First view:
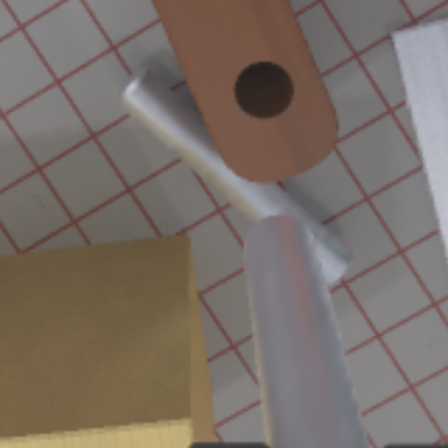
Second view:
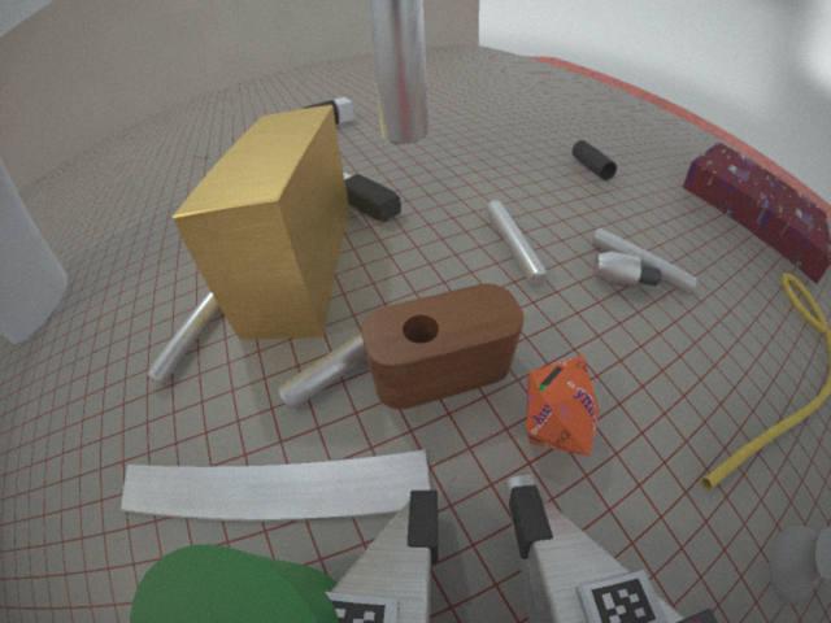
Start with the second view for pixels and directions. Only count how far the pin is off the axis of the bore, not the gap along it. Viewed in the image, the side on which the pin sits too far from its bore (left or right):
Left
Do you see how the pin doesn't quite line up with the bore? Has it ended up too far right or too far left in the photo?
It's ended up too far left.
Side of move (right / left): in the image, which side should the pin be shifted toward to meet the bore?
Right
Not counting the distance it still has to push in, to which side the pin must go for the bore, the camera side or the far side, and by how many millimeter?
To the camera side, 3 mm.
